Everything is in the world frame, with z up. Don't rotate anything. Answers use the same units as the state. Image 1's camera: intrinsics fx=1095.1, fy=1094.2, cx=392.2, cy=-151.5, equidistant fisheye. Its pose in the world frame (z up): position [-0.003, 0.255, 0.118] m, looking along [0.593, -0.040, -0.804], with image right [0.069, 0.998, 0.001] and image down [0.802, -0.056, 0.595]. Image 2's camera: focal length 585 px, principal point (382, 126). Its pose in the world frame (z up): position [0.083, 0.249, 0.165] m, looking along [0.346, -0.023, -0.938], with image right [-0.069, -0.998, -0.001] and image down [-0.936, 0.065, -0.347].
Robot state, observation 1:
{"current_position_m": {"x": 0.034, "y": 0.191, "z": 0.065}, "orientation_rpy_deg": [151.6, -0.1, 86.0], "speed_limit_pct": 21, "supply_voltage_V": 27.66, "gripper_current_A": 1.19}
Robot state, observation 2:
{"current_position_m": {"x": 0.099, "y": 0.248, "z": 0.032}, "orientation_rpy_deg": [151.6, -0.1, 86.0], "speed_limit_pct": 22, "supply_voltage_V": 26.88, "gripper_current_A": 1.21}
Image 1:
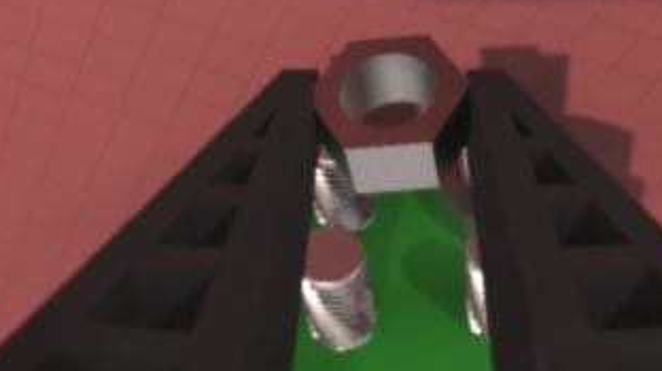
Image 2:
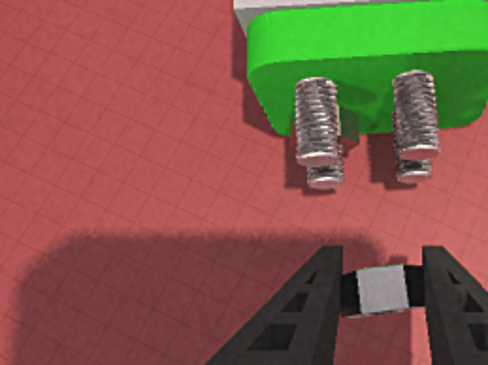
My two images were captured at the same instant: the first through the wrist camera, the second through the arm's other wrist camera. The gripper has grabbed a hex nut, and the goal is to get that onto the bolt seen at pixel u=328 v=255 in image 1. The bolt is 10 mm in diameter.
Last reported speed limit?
22%
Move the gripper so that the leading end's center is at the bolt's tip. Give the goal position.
{"x": 0.124, "y": 0.237, "z": 0.032}
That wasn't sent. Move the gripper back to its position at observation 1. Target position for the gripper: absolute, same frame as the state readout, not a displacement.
{"x": 0.034, "y": 0.191, "z": 0.065}
